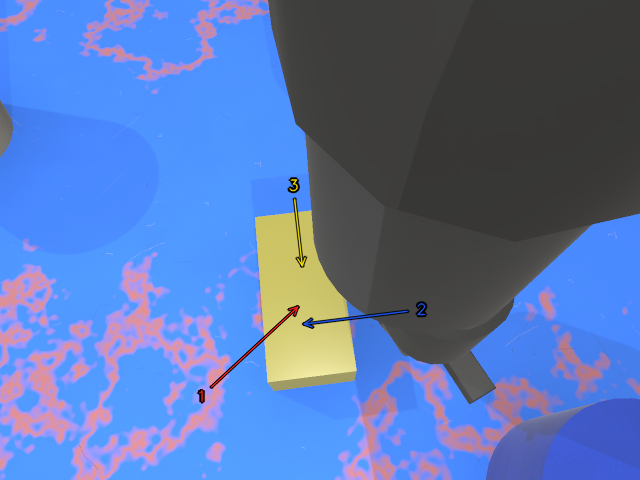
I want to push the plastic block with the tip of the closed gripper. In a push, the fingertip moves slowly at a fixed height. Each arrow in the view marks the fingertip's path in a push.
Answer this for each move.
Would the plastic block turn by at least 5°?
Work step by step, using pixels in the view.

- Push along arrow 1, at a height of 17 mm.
Center of mass: (303, 297)
Path: (211, 387) to (297, 307)
Looking along the push, its line passes 2 mm right of the center of mass.
The fingertip meets that side 37° from head-on, so it slides along it, and the force ends up right of the center of mass.
That turns it counterclockwise.
Answer: Yes.
